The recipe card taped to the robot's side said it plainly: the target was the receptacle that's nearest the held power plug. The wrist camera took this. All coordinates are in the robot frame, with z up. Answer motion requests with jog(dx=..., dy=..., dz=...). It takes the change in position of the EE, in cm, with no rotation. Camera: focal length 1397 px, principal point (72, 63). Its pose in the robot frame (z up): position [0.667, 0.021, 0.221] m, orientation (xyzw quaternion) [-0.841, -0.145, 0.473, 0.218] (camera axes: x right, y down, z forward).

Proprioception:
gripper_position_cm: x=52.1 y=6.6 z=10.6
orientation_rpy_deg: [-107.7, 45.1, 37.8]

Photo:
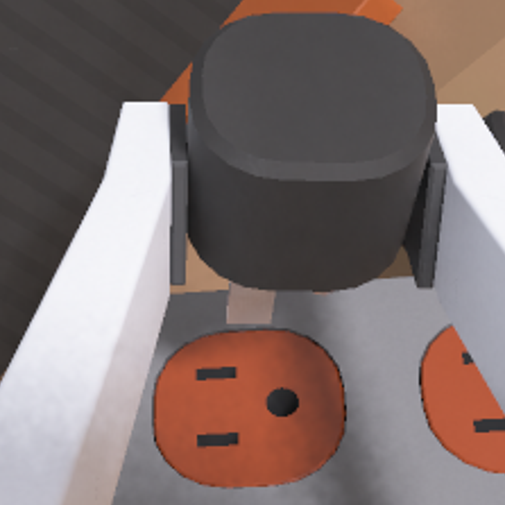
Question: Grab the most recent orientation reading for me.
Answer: [-107.7, 45.1, 37.8]
